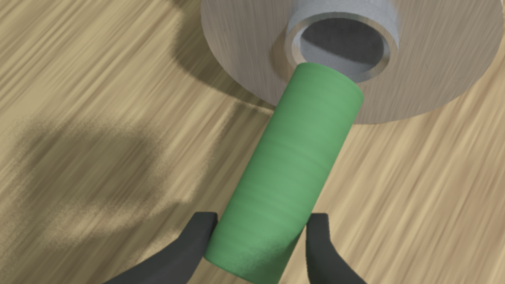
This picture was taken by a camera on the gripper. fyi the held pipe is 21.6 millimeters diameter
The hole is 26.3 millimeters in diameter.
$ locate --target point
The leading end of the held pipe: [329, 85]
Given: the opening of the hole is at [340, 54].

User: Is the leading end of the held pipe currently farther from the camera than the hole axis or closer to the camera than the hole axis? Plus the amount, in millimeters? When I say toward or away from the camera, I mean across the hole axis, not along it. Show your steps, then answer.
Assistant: Tip at [329, 85], hole at [340, 54]
Gap along the axis ≈ 13.8 mm
Pushed straight in, it lands at [334, 46]
Its miss has a component of 7.7 px closer to the camera
Scale that way ≈ 2.22 px/mm
Offset = 7.7 / 2.22 = 3.5 mm
Final answer: 3.5 mm closer

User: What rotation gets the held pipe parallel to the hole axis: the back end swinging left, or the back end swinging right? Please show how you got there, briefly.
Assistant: Tip at [329, 85]
50 mm back along its center line: [252, 244]
If it were straight, that would be at [310, 256]
The difference has a component of 61.4 px left
At about 3.87 px/mm, that's 61.4 / 3.87 = 15.9 mm
Its back end leans asin(15.9 / 50) = 19° that way, so its tip points right
Final answer: Right

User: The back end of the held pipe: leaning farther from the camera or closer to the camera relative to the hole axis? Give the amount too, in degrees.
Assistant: 11° farther

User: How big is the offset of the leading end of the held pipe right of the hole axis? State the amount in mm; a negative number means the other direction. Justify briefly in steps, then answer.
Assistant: Tip at [329, 85], hole at [340, 54]
Gap along the axis ≈ 13.8 mm
Pushed straight in, it lands at [334, 46]
Its miss has a component of 7.3 px left
Scale that way ≈ 3.3 px/mm
Offset = 7.3 / 3.3 = 2.2 mm
Final answer: -2.2

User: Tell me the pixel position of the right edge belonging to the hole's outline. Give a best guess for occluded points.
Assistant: [383, 59]

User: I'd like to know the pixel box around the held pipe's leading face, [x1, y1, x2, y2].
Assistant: [295, 62, 364, 105]

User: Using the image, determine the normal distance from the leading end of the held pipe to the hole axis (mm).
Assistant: 4.1

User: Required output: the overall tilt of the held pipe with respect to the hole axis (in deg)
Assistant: 22
